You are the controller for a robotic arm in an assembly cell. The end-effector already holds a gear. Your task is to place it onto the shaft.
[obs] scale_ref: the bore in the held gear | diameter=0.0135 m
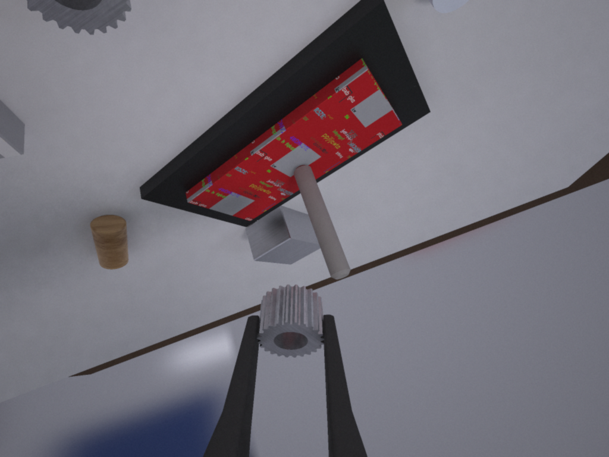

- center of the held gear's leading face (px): (292, 303)
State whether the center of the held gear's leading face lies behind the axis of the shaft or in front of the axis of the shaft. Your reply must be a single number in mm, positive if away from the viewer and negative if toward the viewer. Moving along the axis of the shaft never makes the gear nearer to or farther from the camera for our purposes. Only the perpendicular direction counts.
-17.7
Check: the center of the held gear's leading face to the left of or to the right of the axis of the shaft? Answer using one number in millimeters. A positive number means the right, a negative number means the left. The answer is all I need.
-25.9
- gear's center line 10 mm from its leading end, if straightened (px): (298, 326)
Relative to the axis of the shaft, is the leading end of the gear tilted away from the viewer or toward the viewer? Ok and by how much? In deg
28° away
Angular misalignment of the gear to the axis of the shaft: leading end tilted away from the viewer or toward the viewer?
away
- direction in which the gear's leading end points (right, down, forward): [0.00, -0.66, 0.75]
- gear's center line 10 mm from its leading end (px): (291, 324)
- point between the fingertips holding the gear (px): (291, 320)
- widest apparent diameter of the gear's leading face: 55 px
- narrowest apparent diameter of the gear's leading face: 33 px
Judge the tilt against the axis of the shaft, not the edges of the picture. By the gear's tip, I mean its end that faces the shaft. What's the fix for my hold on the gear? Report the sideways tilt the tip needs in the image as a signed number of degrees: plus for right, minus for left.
-13°
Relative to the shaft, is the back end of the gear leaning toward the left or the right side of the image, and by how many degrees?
Toward the left side, 13 degrees
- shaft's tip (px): (342, 276)
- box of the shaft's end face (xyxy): [335, 273, 348, 279]
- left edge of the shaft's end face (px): (335, 278)
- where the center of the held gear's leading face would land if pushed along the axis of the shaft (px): (286, 286)
